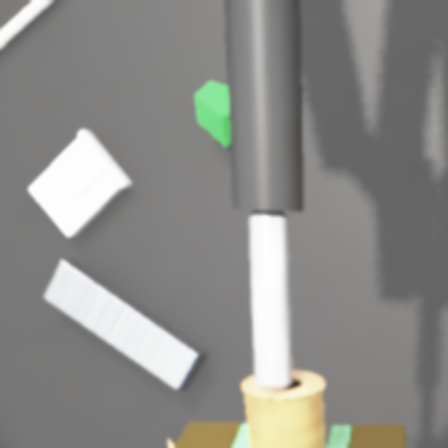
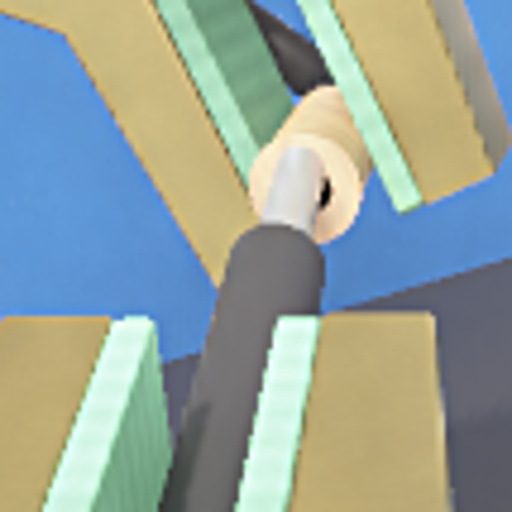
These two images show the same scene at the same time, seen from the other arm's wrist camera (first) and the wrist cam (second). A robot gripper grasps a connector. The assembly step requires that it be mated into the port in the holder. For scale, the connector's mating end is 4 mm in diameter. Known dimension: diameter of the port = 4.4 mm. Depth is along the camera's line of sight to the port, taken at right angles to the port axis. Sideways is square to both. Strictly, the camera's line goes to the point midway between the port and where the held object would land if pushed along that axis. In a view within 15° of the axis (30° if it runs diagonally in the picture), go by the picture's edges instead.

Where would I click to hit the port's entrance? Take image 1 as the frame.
(283, 384)
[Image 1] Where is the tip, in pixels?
(273, 387)
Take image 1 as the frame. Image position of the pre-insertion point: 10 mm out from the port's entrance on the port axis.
(276, 293)
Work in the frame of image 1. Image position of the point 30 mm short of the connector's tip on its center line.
(264, 77)
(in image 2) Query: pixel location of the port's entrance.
(305, 189)
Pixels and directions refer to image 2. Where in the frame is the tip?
(300, 166)
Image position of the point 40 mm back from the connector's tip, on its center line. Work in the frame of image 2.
(240, 427)
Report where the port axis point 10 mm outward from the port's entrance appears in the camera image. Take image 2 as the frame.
(285, 224)
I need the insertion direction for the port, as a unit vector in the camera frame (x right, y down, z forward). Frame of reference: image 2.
[0.07, -0.43, 0.90]
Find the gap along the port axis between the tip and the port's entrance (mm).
0.4 mm
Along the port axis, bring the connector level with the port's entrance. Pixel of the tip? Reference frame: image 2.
(301, 164)
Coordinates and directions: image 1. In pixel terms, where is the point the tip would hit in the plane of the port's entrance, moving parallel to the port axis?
(274, 390)
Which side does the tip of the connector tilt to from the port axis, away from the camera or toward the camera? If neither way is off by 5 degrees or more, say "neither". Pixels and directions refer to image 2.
toward
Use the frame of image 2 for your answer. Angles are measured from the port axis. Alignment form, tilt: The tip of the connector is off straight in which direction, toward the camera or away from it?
The tip is off straight by 6° toward the camera.
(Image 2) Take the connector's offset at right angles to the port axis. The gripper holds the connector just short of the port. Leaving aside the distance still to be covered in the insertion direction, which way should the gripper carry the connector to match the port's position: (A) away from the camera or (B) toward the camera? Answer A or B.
A
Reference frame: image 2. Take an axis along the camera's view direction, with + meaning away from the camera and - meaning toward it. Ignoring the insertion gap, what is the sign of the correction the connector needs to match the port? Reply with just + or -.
+
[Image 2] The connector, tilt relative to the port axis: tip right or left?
left
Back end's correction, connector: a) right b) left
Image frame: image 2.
b
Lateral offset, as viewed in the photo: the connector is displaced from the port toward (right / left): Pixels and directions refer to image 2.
Left
